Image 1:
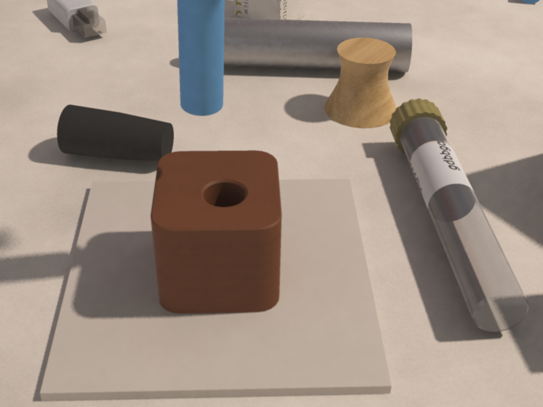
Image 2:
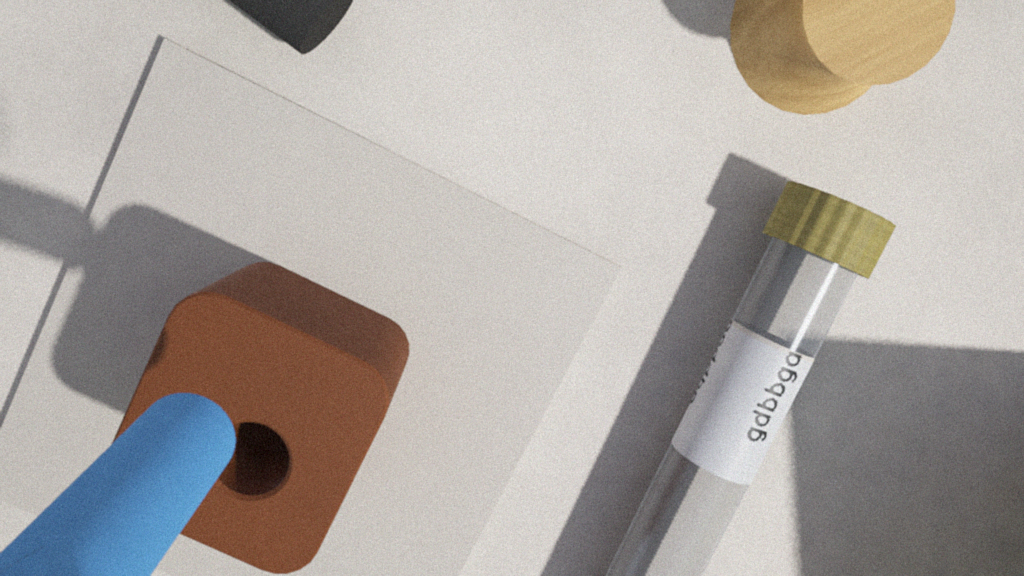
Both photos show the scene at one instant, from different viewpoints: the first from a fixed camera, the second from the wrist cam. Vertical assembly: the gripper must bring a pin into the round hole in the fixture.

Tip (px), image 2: (188, 436)
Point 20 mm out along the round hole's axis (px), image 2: (206, 515)

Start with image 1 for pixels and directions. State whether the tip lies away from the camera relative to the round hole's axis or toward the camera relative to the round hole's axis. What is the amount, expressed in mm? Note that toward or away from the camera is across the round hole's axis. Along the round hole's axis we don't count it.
Away, 11.3 mm

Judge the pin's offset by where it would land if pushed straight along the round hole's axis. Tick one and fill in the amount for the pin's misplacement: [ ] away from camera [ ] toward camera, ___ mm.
Away from camera, 11.3 mm
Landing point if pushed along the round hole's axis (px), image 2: (242, 384)
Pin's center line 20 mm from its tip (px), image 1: (201, 41)
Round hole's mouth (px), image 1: (224, 192)

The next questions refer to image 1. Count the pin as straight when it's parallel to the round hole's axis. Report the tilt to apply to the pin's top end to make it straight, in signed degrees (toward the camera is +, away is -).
-4°

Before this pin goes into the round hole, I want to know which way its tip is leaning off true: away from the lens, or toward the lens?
Away from the lens
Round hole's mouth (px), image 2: (249, 460)
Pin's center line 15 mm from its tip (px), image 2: (140, 493)
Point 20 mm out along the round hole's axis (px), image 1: (222, 134)

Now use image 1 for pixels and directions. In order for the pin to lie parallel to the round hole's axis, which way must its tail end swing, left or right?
Left
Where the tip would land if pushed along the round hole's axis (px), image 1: (204, 171)
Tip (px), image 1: (201, 103)
